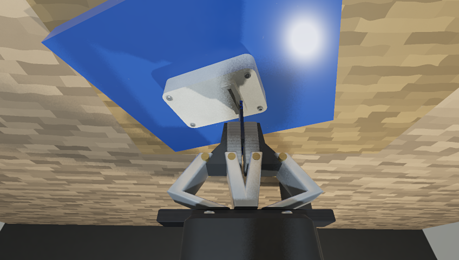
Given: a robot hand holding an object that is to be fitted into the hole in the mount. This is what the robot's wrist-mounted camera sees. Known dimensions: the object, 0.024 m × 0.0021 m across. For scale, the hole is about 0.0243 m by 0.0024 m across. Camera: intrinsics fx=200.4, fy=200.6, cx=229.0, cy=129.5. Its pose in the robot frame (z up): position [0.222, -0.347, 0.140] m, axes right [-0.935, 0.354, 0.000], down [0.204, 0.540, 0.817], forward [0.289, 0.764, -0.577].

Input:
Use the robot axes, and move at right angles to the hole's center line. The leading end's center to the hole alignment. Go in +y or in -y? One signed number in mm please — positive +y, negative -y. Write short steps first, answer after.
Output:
Move right ≈ -3.6 mm, along [-0.95, 0.30, 0.00]
Move away from the camera ≈ -8.4 mm, along [0.30, 0.95, 0.00]
y: -3.6 × 0.3 + -8.4 × 0.95 = -9.1 mm
Answer: -9.1
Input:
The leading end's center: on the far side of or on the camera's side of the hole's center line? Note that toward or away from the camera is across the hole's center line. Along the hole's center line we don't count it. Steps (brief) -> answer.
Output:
Leading end at (240, 111), hole at (235, 100)
Gap along the axis ≈ 3.4 mm
Pushed straight in, it lands at (240, 108)
Its miss has a component of 7.7 px away from the camera
Scale that way ≈ 0.91 px/mm
Offset = 7.7 / 0.91 = 8.5 mm
Answer: far side
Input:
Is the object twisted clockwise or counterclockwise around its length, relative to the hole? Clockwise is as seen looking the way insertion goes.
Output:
clockwise
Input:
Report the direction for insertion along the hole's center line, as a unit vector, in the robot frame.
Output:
[0.00, 0.00, -1.00]
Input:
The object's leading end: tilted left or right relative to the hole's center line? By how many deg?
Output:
0°
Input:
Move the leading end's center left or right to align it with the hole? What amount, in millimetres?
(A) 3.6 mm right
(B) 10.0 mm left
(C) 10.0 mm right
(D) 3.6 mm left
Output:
D
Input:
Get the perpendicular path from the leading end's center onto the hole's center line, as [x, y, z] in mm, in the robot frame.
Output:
[0.9, -9.1, 0.0]
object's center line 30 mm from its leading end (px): (241, 145)
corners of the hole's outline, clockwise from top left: (227, 89), (230, 88), (241, 110), (238, 111)
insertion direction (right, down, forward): [0.00, -0.82, 0.58]
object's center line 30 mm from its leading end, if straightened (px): (241, 145)
